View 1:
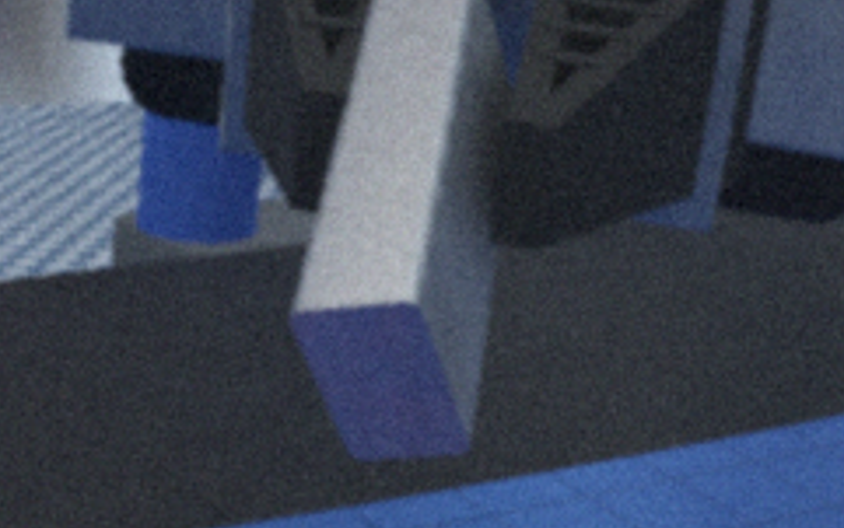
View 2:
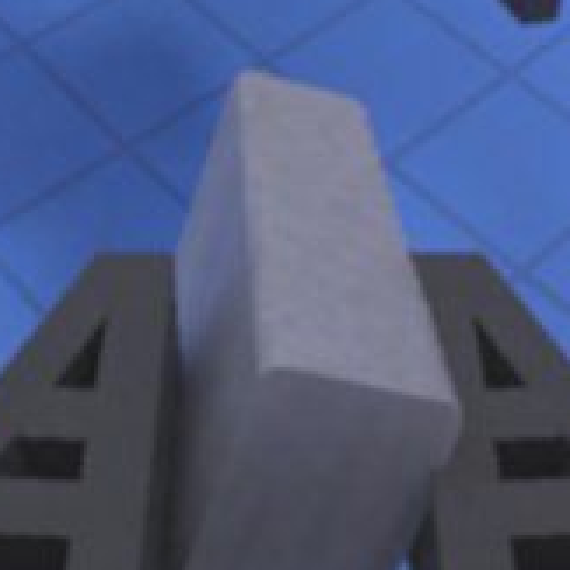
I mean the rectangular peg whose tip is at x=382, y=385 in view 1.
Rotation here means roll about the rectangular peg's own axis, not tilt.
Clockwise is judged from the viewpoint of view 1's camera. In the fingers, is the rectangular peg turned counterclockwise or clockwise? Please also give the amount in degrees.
counterclockwise, 18°
